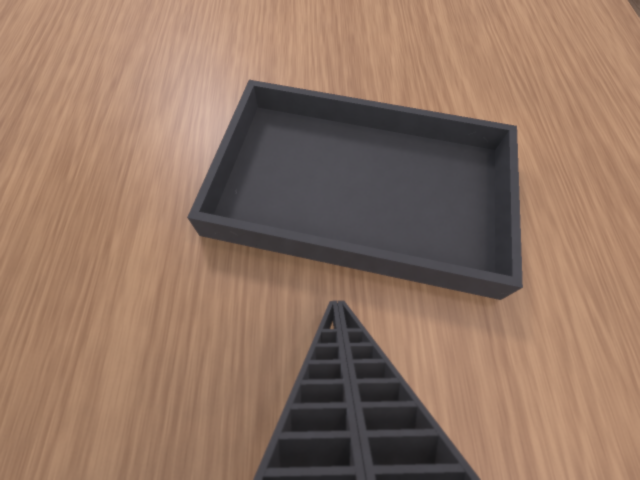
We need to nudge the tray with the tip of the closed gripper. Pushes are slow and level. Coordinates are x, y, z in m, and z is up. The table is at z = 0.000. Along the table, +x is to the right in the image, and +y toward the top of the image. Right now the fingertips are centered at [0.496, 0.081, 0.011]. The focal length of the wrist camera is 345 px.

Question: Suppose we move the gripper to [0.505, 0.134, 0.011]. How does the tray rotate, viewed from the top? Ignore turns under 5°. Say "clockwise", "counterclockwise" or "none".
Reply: none

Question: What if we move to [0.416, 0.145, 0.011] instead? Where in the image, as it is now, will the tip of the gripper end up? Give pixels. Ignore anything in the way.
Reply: [172, 179]
